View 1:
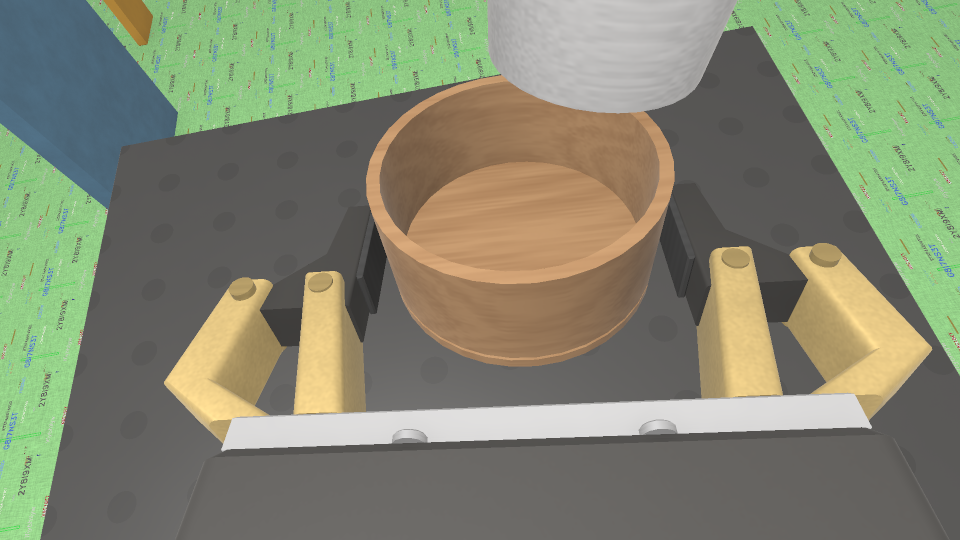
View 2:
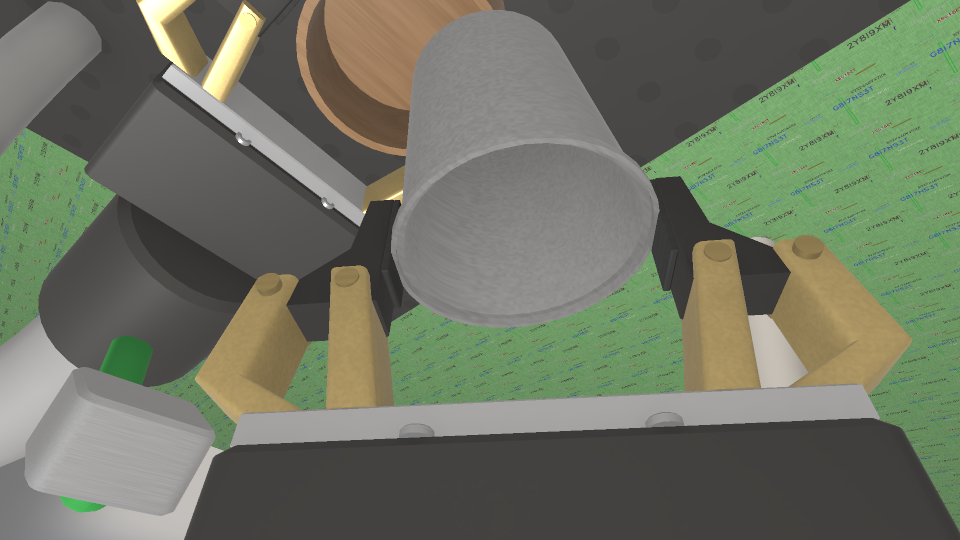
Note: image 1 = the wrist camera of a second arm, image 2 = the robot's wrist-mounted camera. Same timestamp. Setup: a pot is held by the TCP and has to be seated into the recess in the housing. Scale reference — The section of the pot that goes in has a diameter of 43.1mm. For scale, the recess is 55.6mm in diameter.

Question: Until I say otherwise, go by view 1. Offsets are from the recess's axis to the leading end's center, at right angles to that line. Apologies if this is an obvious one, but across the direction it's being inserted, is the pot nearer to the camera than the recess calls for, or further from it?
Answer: further

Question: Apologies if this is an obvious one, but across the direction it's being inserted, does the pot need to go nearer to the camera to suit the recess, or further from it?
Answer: nearer

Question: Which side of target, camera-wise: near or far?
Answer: Far.

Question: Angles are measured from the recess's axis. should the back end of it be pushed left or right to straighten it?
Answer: left

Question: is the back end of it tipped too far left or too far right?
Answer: right

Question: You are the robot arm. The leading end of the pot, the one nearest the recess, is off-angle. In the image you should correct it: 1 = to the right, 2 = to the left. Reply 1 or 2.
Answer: 1

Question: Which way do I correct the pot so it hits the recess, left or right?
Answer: left

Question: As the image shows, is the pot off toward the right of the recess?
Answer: Yes

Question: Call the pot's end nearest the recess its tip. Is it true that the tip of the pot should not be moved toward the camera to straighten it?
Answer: Yes

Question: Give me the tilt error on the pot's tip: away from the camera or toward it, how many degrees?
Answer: Toward the camera, 3.5°
